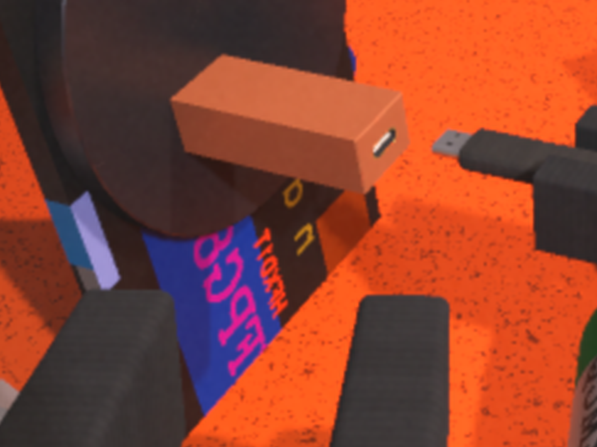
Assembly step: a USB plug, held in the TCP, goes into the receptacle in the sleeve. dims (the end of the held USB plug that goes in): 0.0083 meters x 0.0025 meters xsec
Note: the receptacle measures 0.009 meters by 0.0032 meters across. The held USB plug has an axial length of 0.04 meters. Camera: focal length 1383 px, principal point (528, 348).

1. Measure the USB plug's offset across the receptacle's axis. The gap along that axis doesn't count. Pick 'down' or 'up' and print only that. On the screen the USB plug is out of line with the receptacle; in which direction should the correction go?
down
